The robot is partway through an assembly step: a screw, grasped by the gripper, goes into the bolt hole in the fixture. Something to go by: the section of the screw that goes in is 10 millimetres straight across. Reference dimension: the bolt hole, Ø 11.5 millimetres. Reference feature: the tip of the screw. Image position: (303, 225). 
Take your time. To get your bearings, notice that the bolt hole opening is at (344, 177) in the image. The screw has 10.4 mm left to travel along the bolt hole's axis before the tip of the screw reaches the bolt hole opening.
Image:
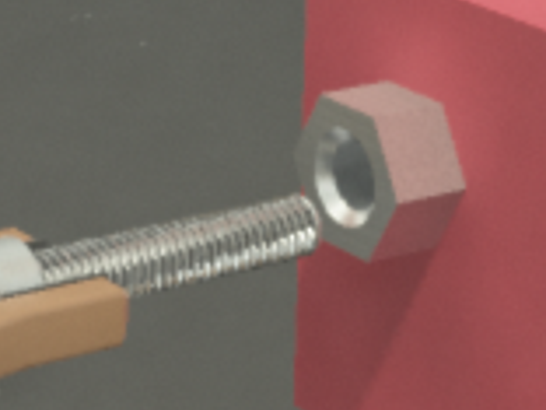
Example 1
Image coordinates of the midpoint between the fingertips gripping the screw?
(76, 283)

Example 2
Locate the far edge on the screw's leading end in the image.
(285, 228)

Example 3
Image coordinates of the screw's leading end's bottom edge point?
(309, 255)

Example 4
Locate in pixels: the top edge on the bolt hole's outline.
(336, 141)

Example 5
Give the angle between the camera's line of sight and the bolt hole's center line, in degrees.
55

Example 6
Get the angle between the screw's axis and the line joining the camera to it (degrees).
55

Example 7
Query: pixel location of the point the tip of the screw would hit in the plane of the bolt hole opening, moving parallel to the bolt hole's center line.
(357, 213)

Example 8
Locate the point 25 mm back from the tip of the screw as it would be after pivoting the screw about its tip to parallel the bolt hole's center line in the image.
(167, 254)

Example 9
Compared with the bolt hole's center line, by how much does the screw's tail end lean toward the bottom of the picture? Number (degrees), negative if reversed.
0

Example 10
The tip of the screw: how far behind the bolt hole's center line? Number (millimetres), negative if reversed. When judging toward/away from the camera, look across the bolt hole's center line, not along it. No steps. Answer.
-1.4

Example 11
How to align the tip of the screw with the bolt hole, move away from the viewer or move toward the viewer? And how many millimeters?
1.4 mm away

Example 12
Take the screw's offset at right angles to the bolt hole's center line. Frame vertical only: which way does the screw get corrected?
Toward the top

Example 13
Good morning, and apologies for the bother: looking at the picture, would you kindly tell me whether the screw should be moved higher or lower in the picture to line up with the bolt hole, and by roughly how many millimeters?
Higher, by 5.8 mm

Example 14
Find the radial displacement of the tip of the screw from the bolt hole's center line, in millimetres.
6.0
